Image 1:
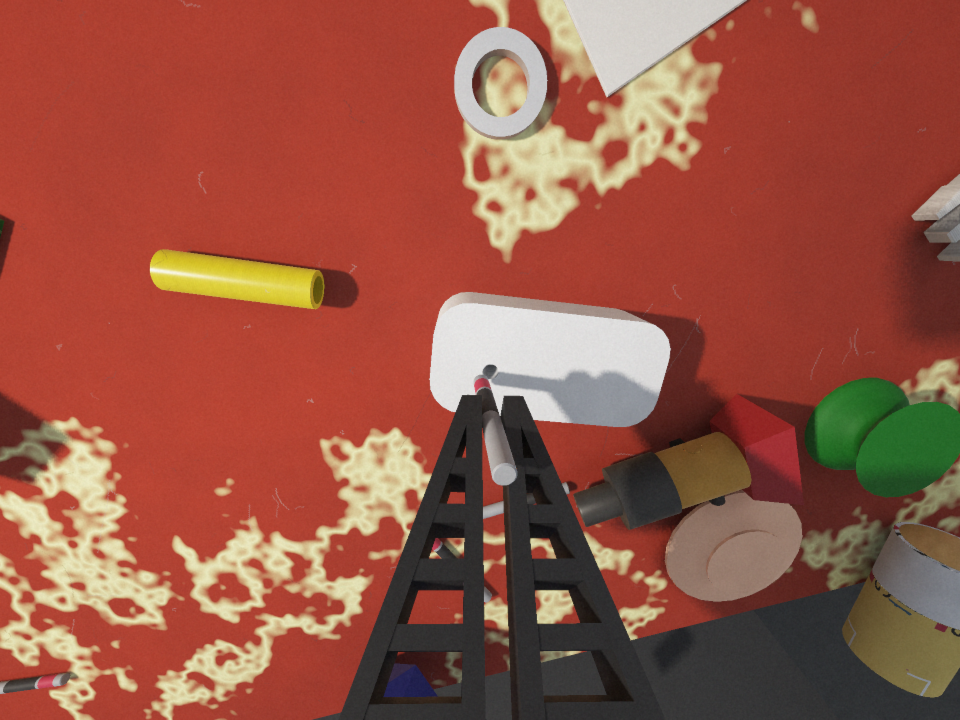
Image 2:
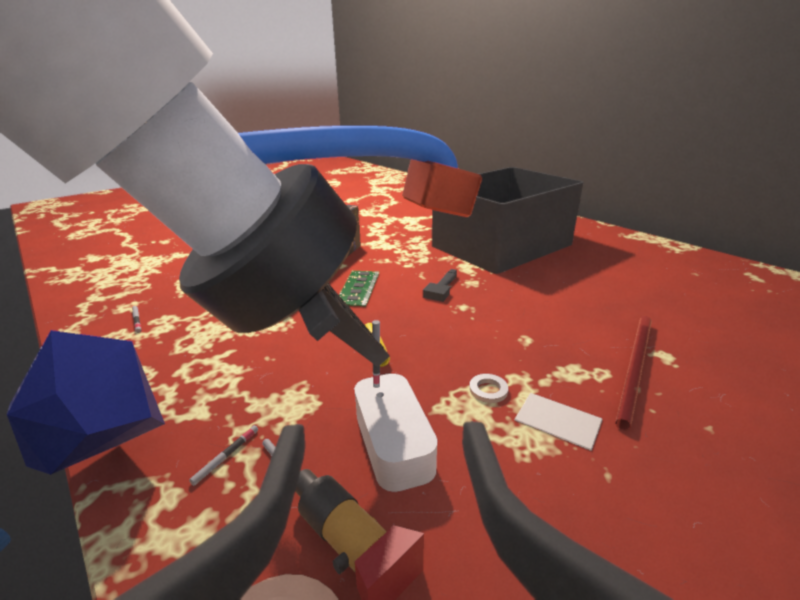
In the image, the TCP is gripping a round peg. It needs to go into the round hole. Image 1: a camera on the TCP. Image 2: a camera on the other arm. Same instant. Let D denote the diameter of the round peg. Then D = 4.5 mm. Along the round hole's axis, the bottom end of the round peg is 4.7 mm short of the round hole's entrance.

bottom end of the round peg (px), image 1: [480, 381]
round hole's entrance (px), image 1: [490, 372]
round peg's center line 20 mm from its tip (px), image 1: [488, 409]
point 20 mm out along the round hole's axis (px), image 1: [496, 398]
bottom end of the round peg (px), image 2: [376, 386]
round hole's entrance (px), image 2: [380, 394]
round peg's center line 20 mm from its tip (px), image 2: [376, 360]
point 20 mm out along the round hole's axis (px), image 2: [379, 368]
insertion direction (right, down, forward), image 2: [0.01, 0.88, 0.48]
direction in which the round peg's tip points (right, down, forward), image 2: [-0.02, 0.87, 0.50]
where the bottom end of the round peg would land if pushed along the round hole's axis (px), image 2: [376, 392]
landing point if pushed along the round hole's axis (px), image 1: [480, 375]
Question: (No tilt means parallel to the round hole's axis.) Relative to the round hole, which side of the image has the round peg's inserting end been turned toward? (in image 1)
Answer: Left
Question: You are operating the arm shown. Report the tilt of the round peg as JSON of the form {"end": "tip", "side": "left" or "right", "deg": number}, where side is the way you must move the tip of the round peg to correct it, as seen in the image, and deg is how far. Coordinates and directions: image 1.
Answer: {"end": "tip", "side": "right", "deg": 2.2}
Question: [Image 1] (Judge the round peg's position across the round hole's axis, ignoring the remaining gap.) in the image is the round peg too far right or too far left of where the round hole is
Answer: too far left
